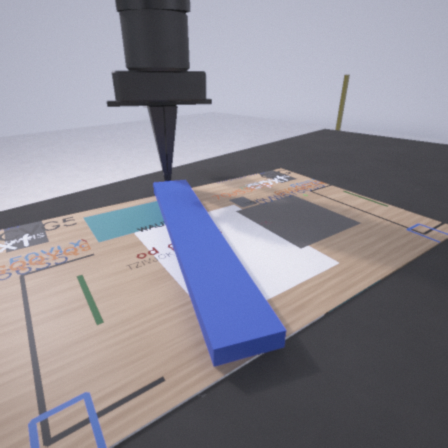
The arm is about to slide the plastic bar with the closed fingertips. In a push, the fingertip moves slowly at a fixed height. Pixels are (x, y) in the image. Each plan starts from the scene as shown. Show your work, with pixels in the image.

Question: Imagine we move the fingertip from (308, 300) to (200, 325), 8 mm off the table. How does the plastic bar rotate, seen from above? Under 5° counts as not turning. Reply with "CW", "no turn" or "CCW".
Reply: Center of mass: (193, 233)
Looking along the push, its line passes 110 mm left of the center of mass.
Pushing on the left turns it clockwise.
Answer: CW

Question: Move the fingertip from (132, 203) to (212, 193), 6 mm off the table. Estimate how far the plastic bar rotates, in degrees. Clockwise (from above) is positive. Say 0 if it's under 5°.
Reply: Center of mass: (193, 233)
Looking along the push, its line passes 92 mm left of the center of mass.
Pushing on the left turns it clockwise.
Answer: 24

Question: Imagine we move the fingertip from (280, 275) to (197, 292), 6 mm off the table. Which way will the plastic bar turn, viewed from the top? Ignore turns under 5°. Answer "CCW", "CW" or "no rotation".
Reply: Center of mass: (193, 233)
Looking along the push, its line passes 80 mm left of the center of mass.
Pushing on the left turns it clockwise.
Answer: CW

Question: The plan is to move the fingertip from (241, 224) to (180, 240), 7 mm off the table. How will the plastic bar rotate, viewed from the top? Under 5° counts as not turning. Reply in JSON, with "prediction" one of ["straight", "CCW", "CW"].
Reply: Center of mass: (193, 233)
Looking along the push, its line passes 7 mm left of the center of mass.
Pushing on the left turns it clockwise.
Answer: {"prediction": "CW"}
